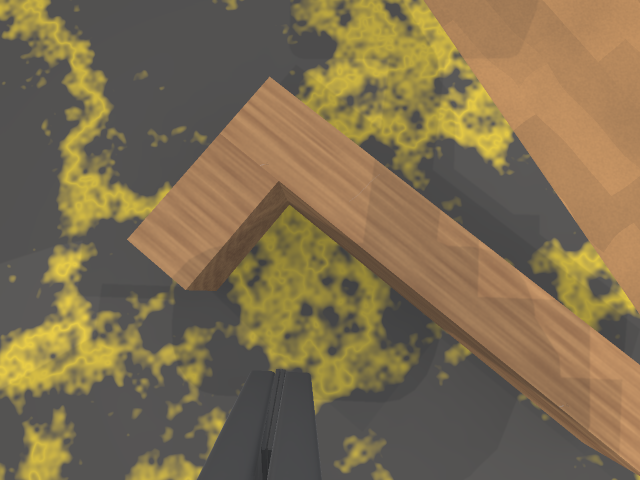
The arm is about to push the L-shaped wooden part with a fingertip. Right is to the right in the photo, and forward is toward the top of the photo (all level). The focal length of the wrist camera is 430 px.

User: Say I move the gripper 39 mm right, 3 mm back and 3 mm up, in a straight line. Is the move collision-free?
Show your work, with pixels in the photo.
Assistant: Path of the gripper's tip: (281, 392) to (461, 409)
Height above the table: 19 mm to 21 mm
Nothing is in the way.
Answer: Yes.

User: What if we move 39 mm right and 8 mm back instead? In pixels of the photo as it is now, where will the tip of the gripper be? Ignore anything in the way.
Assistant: (457, 429)

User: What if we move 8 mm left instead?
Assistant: (245, 392)
